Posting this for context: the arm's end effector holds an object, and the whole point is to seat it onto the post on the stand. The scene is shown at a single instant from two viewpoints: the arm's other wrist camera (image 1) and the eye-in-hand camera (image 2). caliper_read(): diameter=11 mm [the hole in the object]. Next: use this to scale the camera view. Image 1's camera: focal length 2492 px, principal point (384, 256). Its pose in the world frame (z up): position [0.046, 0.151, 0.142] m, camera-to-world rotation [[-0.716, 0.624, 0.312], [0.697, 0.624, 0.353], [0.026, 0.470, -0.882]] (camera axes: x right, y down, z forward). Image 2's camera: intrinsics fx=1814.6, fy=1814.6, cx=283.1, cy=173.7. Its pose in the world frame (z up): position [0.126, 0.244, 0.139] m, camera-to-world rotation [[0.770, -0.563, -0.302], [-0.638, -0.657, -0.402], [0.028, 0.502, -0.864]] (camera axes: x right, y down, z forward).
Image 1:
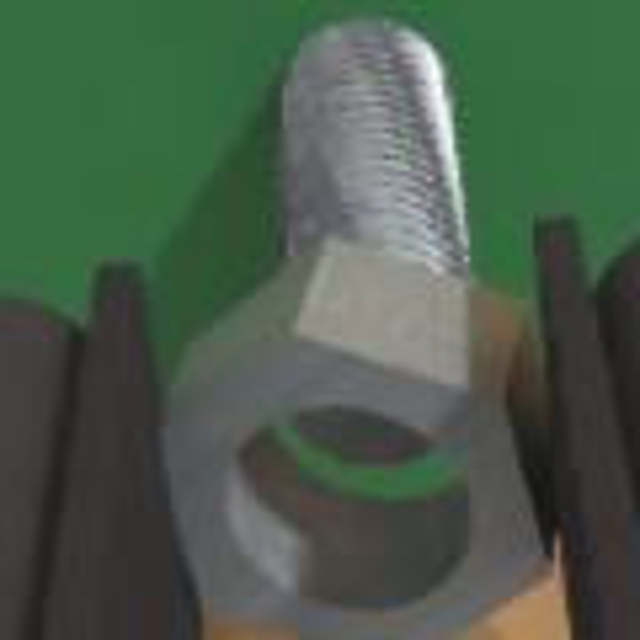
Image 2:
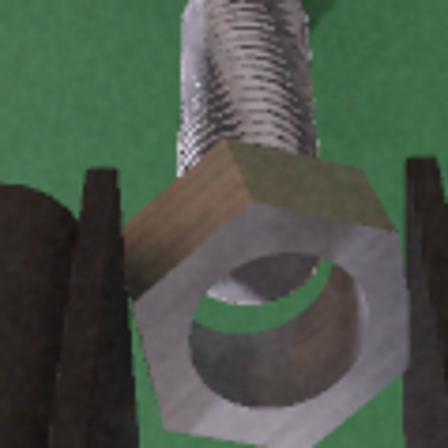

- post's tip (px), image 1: (379, 386)
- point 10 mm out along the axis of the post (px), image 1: (385, 505)
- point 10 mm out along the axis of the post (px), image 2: (252, 335)
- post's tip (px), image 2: (250, 245)
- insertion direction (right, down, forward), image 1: [-0.03, -0.47, 0.88]
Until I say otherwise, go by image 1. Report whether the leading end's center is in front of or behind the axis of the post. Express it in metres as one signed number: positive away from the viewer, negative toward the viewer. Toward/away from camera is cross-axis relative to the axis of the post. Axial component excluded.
-0.0001
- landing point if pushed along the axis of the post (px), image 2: (250, 246)
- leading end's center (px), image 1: (380, 402)
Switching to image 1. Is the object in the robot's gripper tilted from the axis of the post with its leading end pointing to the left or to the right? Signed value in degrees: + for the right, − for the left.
11
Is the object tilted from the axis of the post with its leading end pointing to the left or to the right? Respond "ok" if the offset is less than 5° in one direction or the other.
right
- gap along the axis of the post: 0.0016 m
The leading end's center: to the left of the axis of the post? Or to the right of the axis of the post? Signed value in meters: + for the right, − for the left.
0.0000
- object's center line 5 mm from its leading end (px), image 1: (362, 464)
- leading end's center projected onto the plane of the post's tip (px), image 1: (379, 384)
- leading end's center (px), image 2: (250, 260)
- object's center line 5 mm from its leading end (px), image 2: (267, 301)
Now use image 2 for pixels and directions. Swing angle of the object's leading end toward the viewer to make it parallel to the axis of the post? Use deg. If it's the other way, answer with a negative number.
2
